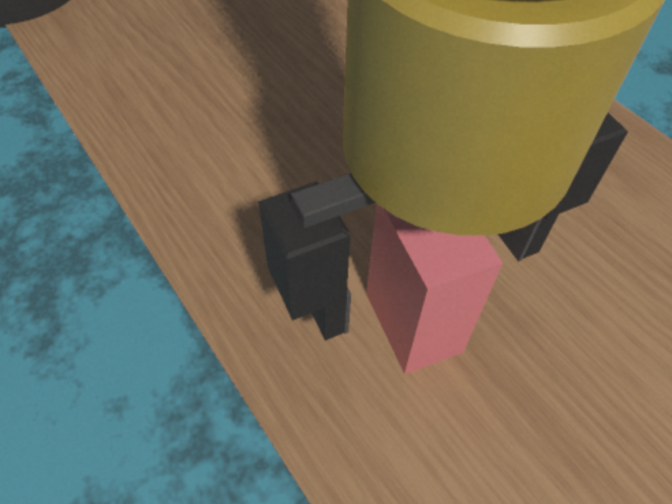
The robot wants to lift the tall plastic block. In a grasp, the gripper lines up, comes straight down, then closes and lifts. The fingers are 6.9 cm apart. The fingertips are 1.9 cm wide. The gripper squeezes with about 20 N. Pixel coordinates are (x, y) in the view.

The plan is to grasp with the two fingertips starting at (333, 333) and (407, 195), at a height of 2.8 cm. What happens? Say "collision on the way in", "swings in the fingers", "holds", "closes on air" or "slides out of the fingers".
slides out of the fingers
